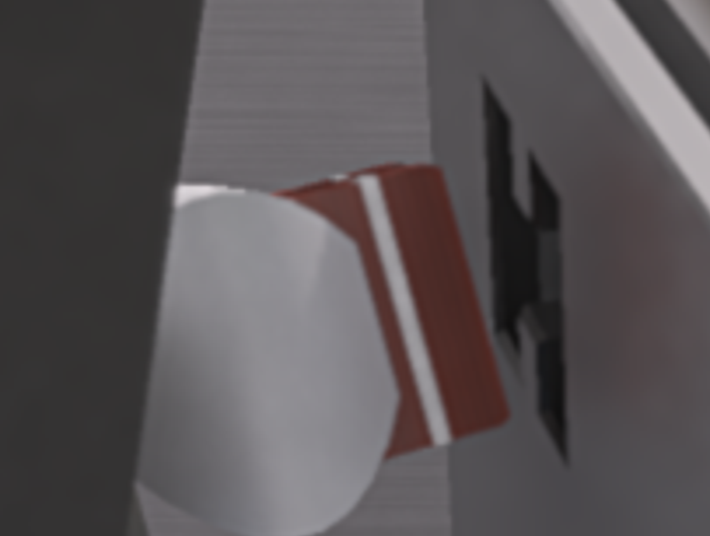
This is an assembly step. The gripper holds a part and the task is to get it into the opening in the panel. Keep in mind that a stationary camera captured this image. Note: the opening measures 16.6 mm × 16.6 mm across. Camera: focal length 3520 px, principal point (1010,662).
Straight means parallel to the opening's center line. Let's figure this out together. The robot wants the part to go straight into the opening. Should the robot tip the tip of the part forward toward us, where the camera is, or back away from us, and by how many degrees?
Back away from us, 2.8 degrees.
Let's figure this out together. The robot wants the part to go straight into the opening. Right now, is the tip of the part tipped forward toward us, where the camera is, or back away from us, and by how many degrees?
Forward toward us, 2.8 degrees.
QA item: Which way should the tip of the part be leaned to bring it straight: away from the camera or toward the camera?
The tip should be leaned 2.8° away from the camera.
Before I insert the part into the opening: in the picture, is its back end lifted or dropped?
Dropped
